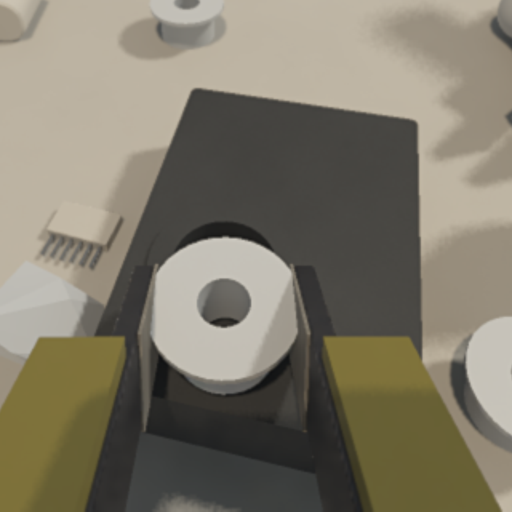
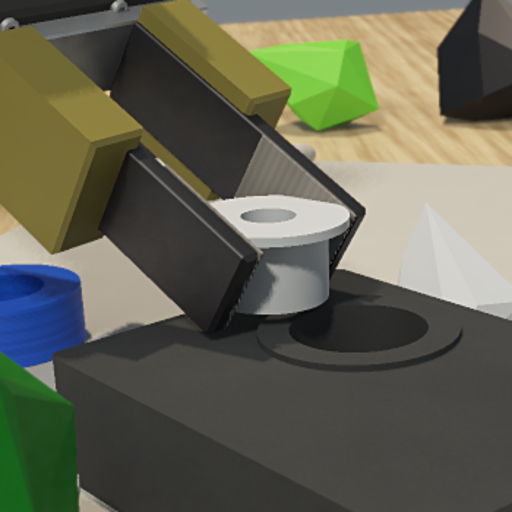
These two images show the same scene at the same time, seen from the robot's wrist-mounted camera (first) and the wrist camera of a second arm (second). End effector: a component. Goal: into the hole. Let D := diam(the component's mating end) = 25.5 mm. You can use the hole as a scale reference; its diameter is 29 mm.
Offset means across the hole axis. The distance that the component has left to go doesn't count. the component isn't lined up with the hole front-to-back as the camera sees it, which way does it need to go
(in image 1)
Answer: back, away from the camera
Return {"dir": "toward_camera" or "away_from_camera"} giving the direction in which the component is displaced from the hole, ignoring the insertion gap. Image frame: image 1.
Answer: {"dir": "toward_camera"}
